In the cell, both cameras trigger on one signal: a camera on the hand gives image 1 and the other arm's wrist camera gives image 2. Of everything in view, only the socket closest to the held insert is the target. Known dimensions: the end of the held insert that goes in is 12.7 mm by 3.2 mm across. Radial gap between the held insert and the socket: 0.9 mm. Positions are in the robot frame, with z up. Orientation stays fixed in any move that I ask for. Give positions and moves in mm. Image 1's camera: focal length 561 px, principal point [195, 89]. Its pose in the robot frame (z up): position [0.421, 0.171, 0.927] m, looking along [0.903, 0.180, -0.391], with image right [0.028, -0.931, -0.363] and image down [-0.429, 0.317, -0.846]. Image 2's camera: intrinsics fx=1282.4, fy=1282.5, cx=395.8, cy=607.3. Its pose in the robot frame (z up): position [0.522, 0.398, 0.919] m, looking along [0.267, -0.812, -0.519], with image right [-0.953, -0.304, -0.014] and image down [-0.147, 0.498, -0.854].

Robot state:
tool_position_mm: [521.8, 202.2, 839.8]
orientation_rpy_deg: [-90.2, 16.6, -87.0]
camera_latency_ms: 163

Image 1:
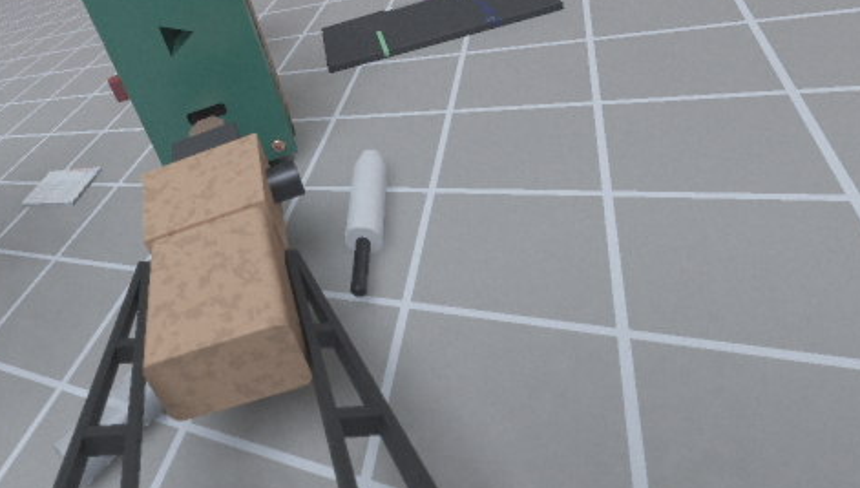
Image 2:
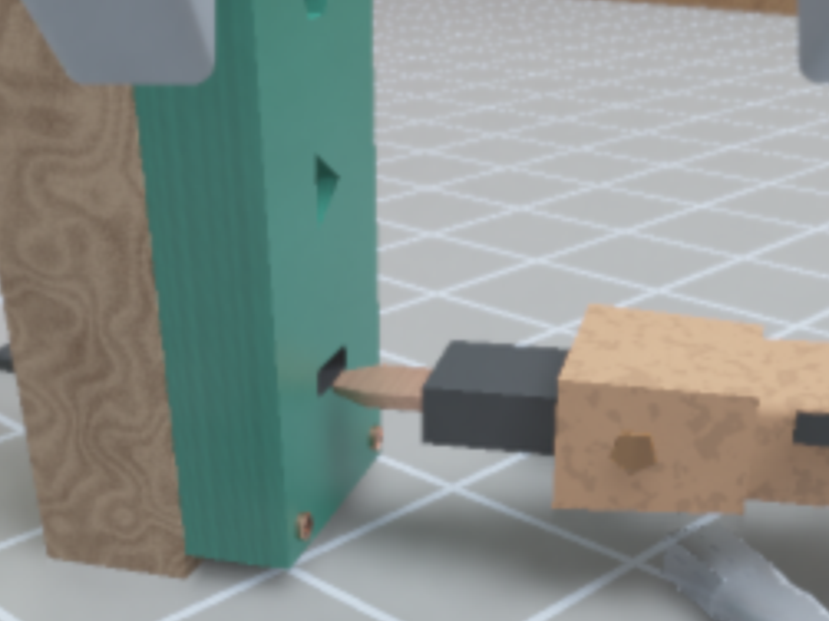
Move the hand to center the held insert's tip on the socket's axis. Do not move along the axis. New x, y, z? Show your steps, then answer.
Now at [521.8, 202.2, 839.8]
Move by [0.0, -0.7, 1.6]
x: 521.8 + 0.0 = 521.8
y: 202.2 - 0.7 = 201.5
z: 839.8 + 1.6 = 841.4
So: [521.8, 201.5, 841.4]
